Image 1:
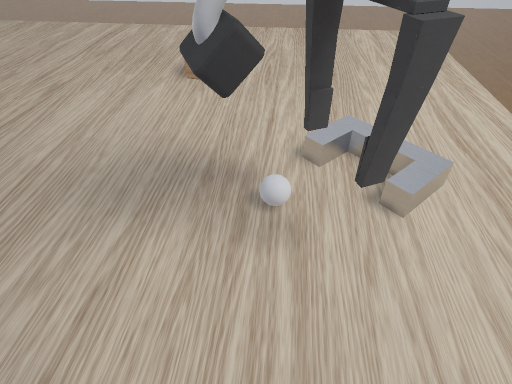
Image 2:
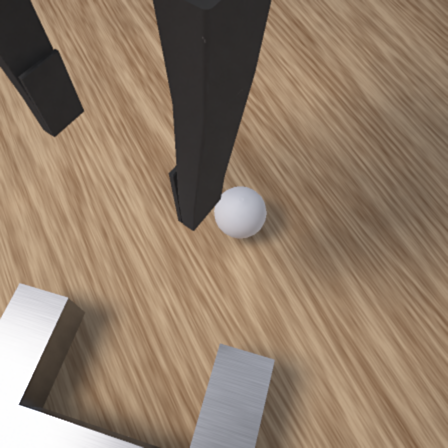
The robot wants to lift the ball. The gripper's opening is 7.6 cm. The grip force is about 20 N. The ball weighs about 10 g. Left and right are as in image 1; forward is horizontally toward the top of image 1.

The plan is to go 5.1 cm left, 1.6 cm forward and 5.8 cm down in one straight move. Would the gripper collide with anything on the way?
No.
